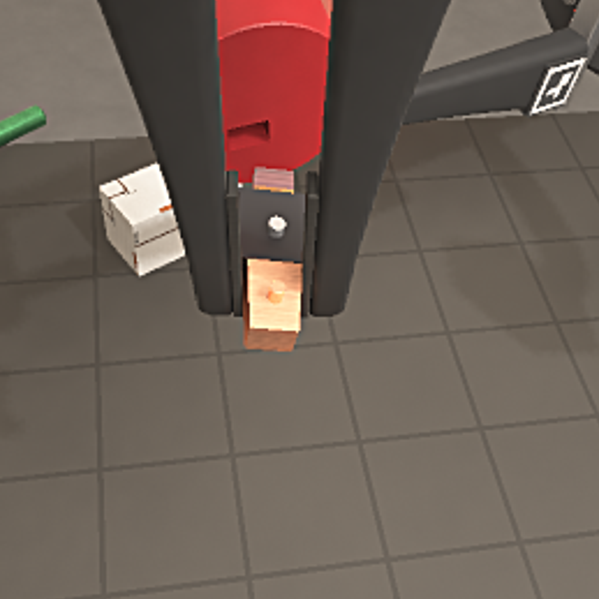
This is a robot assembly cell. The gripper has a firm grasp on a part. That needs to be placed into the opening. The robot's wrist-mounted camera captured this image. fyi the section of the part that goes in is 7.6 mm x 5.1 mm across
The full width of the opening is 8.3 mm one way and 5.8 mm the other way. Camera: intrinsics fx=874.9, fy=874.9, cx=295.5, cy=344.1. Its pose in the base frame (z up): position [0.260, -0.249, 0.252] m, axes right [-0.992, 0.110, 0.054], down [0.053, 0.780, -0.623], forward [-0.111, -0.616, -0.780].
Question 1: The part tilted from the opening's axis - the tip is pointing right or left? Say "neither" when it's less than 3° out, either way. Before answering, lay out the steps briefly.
Tip at (272, 177)
30 mm back along its center line: (271, 307)
If it were straight, that would be at (318, 297)
The difference has a component of 47.6 px left
At about 5.58 px/mm, that's 47.6 / 5.58 = 8.5 mm
Its tail end leans asin(8.5 / 30) = 16° that way, so its tip points right
=> Right
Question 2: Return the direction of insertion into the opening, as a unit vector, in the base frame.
[0.19, -0.98, 0.09]
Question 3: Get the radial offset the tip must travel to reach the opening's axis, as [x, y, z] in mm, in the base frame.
[2.6, 0.8, 3.7]
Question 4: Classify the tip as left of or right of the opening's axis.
Right
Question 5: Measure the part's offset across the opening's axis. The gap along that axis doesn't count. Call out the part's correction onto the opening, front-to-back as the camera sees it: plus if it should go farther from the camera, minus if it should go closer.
-4.4 mm
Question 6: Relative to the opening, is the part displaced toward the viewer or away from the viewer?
Away from the viewer
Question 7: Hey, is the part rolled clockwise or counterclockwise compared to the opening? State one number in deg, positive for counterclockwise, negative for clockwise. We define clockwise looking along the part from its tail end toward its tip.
-11
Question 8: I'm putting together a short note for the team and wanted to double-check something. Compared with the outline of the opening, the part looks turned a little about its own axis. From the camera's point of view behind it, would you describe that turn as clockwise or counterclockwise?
Clockwise
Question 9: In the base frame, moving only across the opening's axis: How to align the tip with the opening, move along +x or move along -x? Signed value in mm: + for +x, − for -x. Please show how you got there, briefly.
Move right ≈ -1.4 mm, along [-0.94, -0.15, 0.30]
Move farther from the camera ≈ -4.4 mm, along [-0.28, -0.14, -0.95]
x: -1.4 × -0.94 + -4.4 × -0.28 = 2.5 mm
=> +2.5
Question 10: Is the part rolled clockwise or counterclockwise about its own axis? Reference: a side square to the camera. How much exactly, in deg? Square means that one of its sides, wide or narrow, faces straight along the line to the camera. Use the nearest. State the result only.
8° clockwise
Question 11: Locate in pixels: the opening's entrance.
(249, 135)
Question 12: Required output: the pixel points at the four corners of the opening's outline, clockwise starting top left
(227, 129), (268, 120), (270, 141), (230, 151)
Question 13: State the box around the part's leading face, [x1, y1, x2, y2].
[251, 166, 293, 187]
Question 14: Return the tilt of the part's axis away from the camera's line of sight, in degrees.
50
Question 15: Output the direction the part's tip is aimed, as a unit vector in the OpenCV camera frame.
[-0.01, -0.87, 0.49]
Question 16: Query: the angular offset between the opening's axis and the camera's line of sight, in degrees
46
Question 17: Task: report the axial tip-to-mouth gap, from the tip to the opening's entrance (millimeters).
8.3
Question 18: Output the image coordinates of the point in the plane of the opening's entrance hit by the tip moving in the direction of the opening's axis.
(261, 147)
